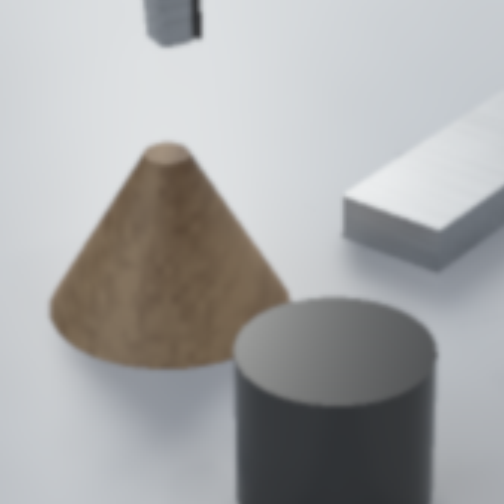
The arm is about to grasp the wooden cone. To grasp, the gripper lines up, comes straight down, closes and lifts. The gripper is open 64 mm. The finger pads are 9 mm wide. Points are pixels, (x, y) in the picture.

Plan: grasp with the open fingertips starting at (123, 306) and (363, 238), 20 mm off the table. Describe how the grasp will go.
The fingers miss it, and close on air.
